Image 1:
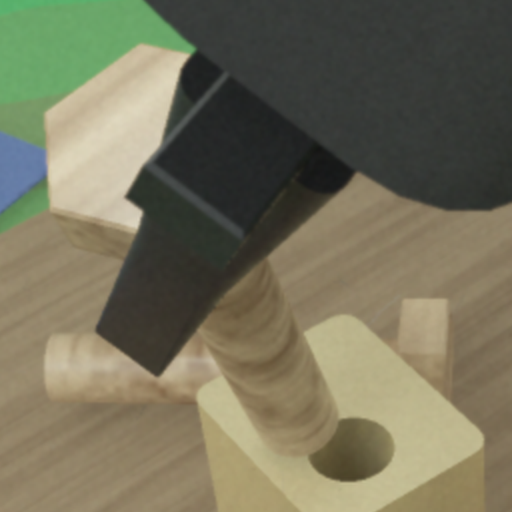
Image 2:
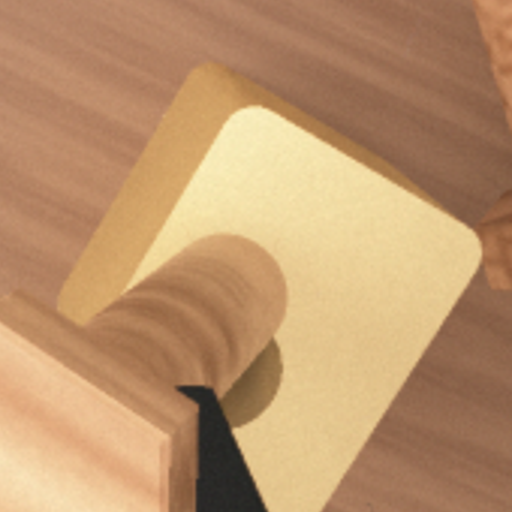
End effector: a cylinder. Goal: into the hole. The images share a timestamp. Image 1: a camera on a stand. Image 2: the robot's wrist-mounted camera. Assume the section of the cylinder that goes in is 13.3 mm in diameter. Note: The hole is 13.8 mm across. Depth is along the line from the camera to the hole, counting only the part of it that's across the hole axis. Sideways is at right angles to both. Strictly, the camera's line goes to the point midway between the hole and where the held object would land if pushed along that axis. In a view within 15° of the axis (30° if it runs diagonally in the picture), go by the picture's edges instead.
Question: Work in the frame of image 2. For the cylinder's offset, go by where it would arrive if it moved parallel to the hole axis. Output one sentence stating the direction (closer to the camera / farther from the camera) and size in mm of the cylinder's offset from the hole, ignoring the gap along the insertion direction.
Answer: The cylinder is 8.3 mm closer to the camera.
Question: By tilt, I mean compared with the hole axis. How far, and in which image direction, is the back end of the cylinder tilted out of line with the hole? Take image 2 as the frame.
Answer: 16° to the left
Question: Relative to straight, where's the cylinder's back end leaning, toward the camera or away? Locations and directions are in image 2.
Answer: It's leaning toward the camera.
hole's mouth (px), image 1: (351, 449)
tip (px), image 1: (297, 419)
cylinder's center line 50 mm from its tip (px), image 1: (209, 252)
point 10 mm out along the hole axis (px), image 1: (346, 405)
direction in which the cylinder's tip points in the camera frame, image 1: [0.16, 0.45, 0.88]
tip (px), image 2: (225, 295)
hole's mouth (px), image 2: (219, 370)
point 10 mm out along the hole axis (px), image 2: (228, 395)
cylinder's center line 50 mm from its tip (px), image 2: (91, 422)
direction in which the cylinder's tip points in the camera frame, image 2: [0.30, -0.21, 0.93]
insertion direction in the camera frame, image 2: [-0.01, -0.23, 0.97]
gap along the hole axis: 3.3 mm
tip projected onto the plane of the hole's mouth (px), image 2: (222, 288)
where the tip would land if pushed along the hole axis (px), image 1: (299, 433)
